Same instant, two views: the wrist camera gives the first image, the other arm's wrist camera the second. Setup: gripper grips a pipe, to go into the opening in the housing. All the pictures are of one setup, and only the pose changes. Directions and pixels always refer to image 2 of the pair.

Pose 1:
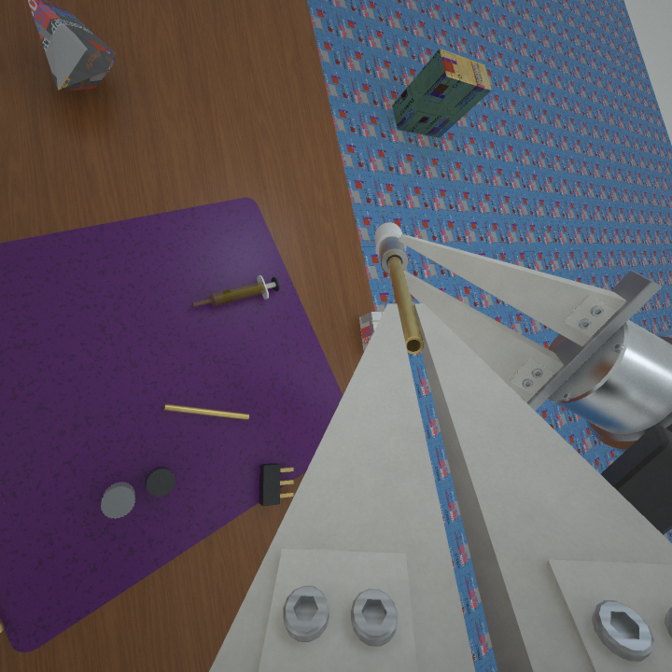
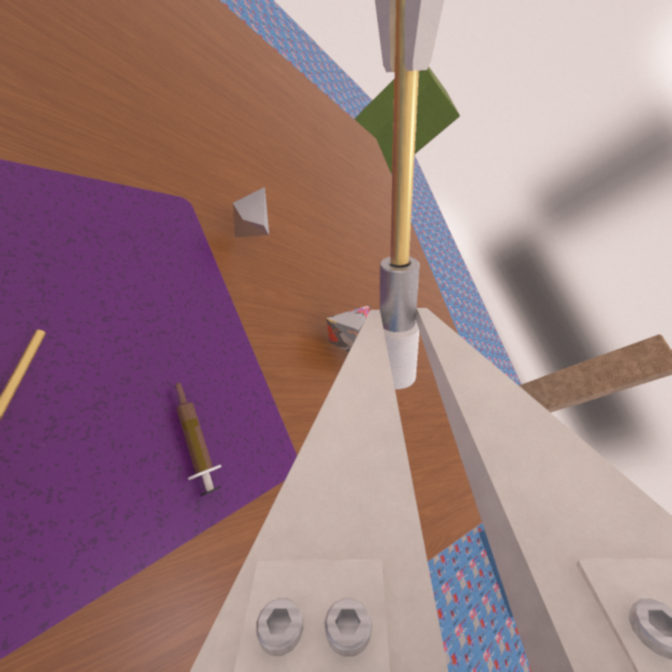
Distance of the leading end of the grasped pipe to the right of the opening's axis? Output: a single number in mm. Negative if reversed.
0.0
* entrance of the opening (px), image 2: (399, 263)

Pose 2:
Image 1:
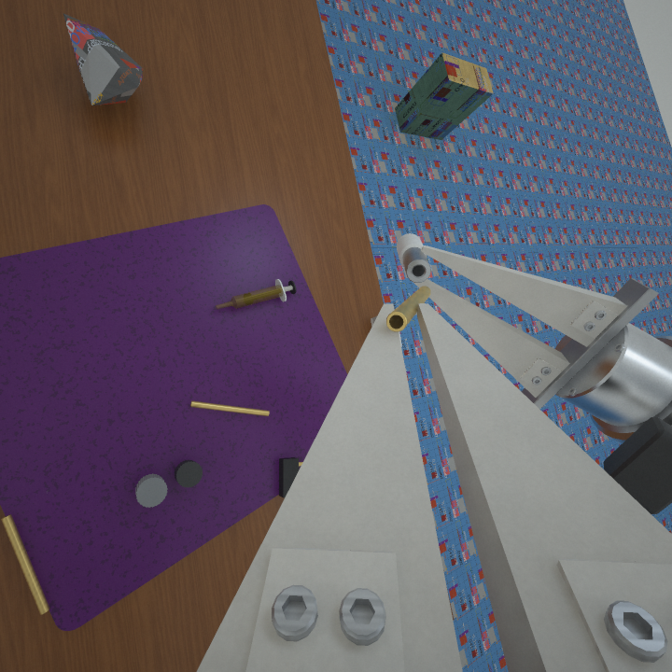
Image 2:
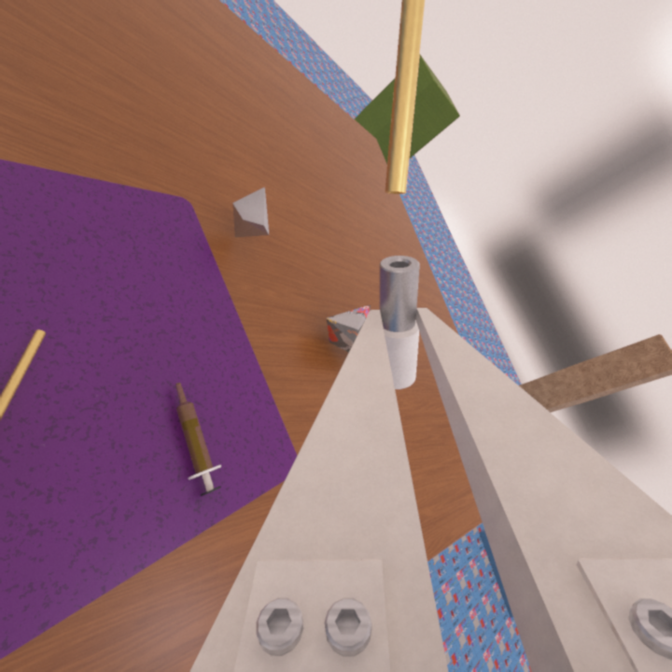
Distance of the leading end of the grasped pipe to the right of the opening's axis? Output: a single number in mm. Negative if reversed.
-2.0
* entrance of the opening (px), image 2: (399, 263)

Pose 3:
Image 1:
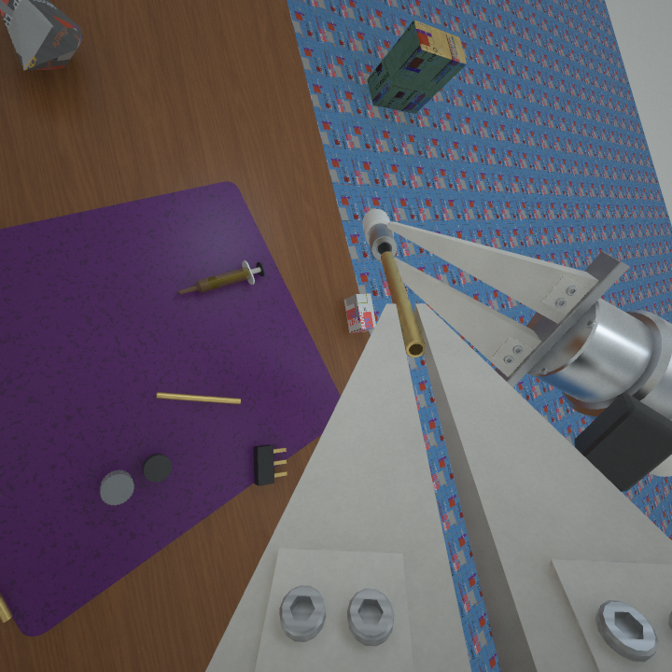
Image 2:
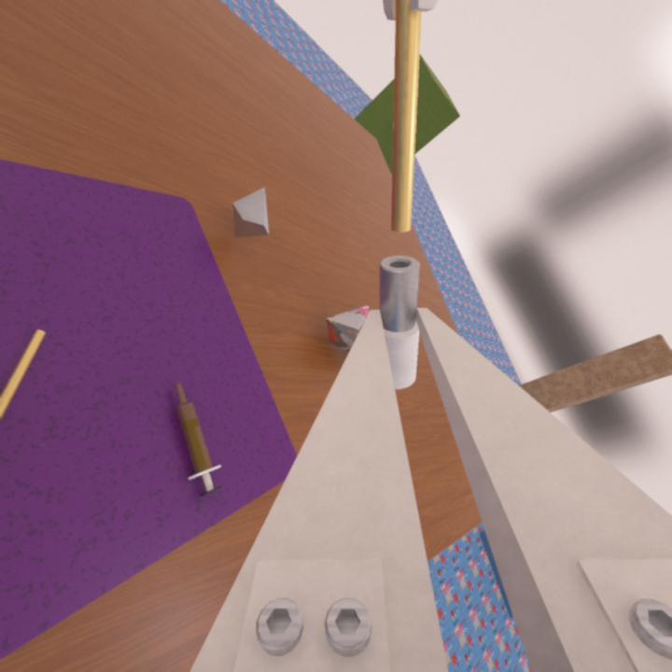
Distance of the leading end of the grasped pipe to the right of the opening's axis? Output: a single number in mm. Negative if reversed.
0.1
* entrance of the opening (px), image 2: (399, 263)

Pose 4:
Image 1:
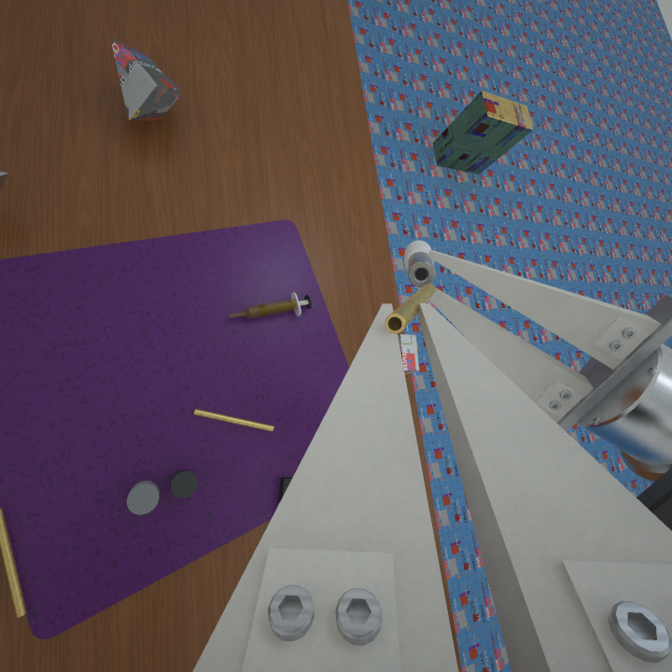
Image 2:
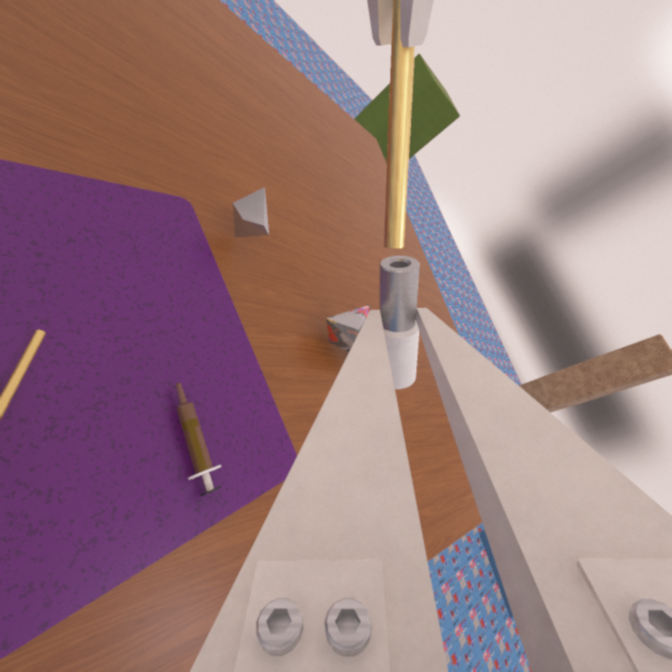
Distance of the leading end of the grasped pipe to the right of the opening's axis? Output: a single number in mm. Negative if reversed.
-2.0
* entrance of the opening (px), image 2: (399, 263)

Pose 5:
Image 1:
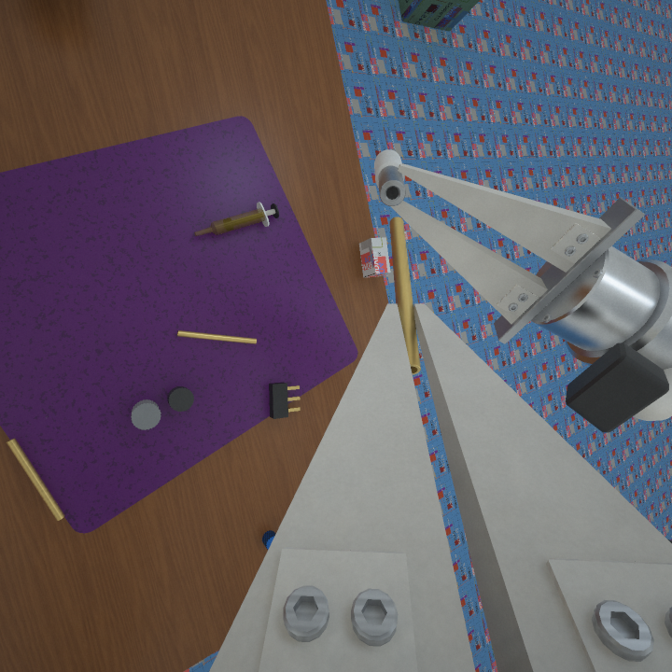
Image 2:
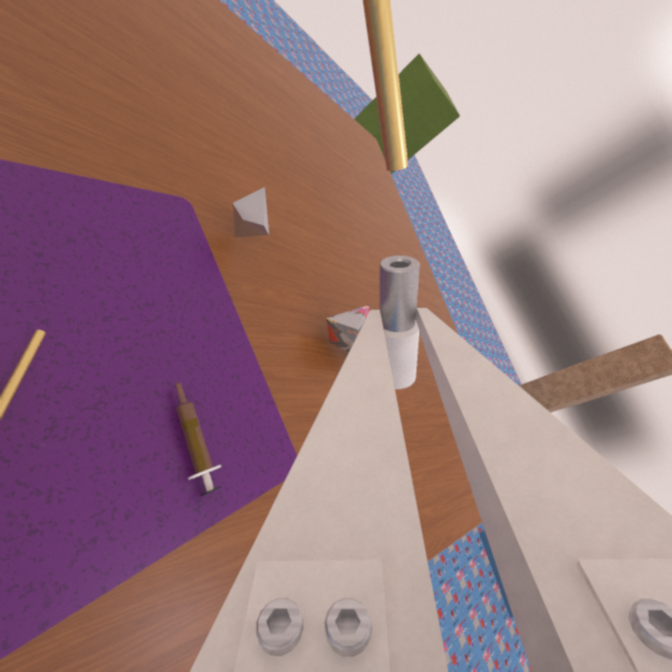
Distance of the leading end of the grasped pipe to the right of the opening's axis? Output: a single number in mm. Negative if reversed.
-1.6
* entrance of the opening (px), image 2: (399, 263)
